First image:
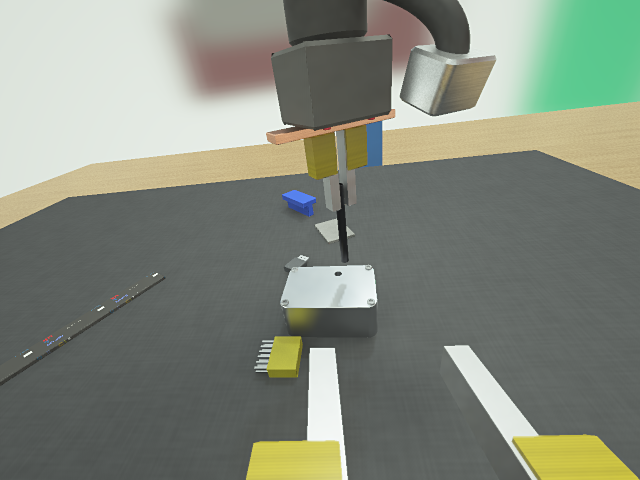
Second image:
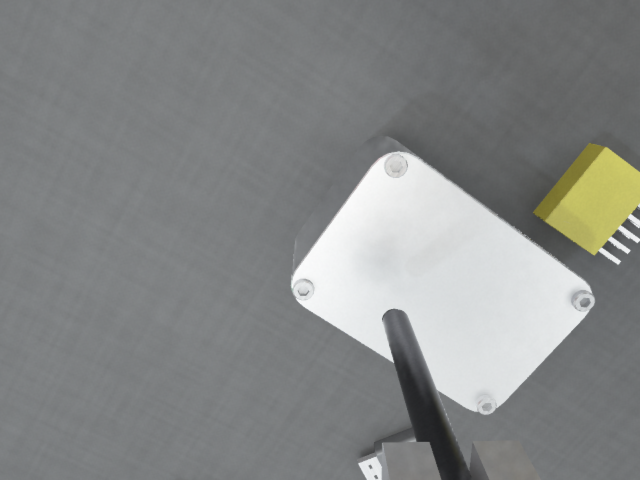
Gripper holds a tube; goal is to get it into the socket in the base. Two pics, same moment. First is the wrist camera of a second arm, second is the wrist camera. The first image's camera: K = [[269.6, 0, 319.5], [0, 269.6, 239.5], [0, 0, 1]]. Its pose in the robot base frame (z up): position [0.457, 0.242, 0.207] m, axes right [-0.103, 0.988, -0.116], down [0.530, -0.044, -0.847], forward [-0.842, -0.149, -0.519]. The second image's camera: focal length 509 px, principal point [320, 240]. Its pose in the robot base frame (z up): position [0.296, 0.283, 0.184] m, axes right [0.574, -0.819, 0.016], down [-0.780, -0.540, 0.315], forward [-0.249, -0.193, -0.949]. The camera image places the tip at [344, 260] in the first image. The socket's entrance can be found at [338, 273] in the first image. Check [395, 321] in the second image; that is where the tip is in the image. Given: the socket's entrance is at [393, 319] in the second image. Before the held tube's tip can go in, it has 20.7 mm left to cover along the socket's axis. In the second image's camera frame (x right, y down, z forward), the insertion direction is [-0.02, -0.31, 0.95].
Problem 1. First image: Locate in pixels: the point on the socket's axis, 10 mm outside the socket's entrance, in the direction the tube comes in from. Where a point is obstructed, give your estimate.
[337, 265]

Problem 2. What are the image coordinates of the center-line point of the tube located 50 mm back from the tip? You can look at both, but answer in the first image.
[340, 211]

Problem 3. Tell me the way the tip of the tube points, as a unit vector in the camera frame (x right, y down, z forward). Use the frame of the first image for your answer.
[0.12, 0.85, 0.52]

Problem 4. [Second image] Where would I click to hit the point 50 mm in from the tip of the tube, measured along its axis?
[439, 449]

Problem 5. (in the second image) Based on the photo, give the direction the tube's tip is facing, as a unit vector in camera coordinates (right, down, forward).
[-0.02, -0.31, 0.95]

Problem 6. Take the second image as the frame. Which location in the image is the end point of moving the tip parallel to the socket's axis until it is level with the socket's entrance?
[385, 290]

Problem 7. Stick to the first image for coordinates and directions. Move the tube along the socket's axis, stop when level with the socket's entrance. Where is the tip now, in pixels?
[346, 277]

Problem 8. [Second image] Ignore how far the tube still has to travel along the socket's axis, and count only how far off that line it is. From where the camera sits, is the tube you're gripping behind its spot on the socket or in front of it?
In front

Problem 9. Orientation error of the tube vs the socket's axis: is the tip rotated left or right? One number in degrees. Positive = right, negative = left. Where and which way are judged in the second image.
0
